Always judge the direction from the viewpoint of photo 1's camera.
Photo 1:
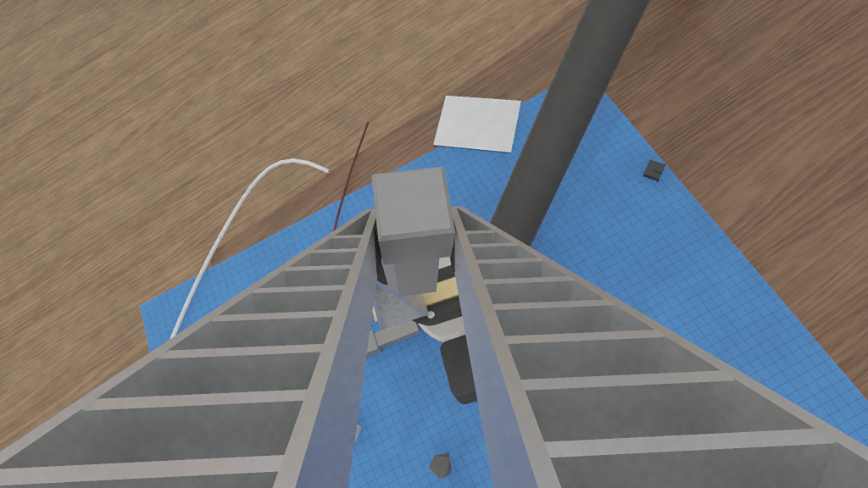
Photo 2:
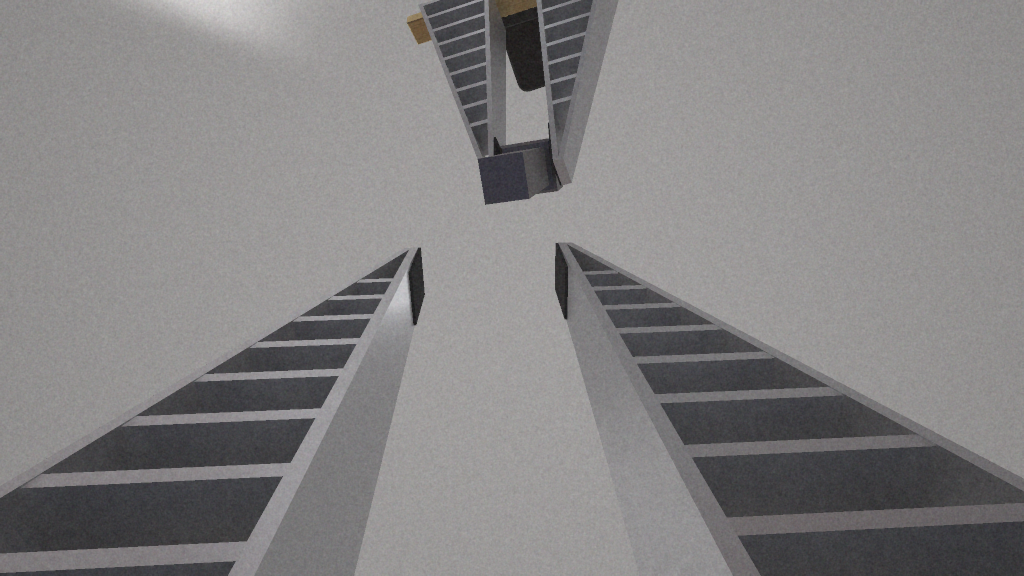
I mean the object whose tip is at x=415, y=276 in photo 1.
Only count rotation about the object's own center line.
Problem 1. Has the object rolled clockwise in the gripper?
No

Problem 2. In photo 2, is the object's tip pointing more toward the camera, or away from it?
Toward
